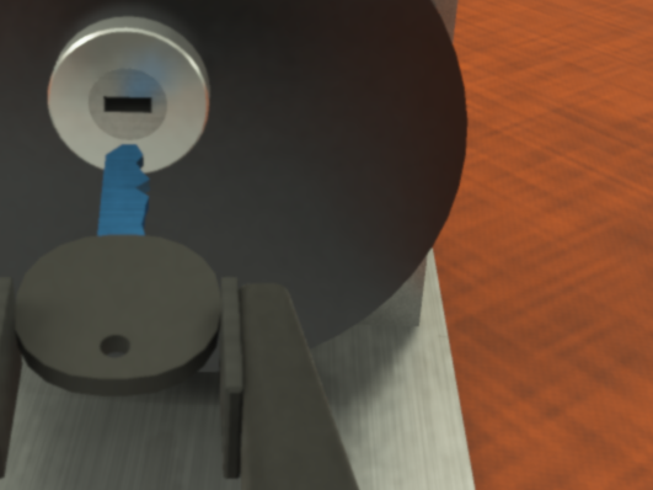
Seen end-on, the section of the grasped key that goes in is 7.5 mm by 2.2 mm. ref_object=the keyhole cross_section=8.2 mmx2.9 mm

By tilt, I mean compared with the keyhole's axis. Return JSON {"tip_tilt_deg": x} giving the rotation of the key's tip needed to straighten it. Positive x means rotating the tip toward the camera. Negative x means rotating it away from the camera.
{"tip_tilt_deg": -8}
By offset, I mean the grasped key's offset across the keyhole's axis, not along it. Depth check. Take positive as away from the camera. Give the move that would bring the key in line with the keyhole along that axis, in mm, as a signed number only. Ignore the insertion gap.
-3.5
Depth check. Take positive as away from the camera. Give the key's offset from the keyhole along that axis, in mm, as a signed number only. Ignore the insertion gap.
+3.5
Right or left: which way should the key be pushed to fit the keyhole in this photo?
It should be pushed to the left.
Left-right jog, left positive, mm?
1.9 mm
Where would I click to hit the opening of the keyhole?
[127, 104]
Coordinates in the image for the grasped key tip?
[129, 149]
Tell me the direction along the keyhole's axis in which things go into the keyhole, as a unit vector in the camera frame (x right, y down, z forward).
[0.05, -0.44, 0.90]
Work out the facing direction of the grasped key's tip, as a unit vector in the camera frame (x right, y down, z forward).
[0.00, -0.57, 0.82]
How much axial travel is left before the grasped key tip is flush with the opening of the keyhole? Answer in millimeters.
8.9 mm
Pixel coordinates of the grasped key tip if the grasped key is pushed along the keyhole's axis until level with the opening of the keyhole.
[134, 125]
